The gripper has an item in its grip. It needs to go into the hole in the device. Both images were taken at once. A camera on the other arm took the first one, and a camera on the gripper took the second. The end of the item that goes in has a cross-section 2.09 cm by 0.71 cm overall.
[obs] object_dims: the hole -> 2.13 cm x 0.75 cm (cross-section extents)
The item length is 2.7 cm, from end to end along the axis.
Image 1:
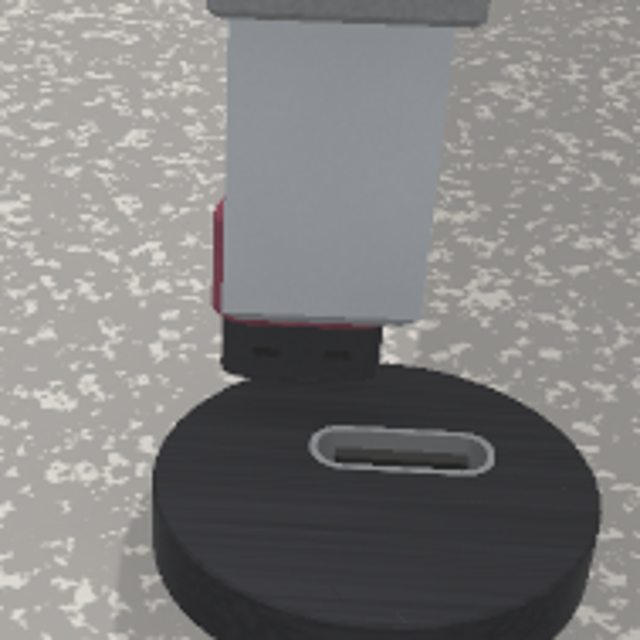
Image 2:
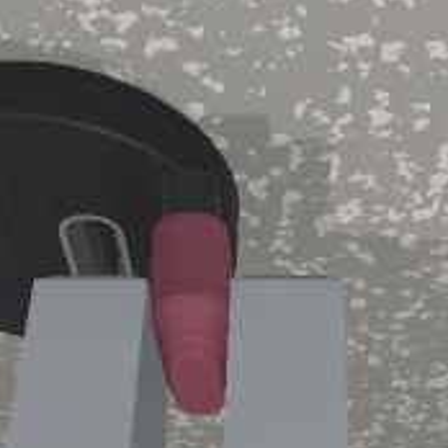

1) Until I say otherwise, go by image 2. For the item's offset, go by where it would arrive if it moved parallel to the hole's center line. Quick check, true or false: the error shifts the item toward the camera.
True
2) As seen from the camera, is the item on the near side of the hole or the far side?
near
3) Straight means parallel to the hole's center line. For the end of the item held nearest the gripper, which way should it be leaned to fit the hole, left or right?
left
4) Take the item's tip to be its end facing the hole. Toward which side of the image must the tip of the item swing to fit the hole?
Right
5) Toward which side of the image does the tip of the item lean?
Left
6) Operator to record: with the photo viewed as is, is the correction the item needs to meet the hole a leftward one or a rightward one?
Leftward
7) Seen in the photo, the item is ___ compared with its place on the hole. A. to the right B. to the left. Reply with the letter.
A
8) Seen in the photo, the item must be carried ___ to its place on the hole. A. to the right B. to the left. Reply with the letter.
B
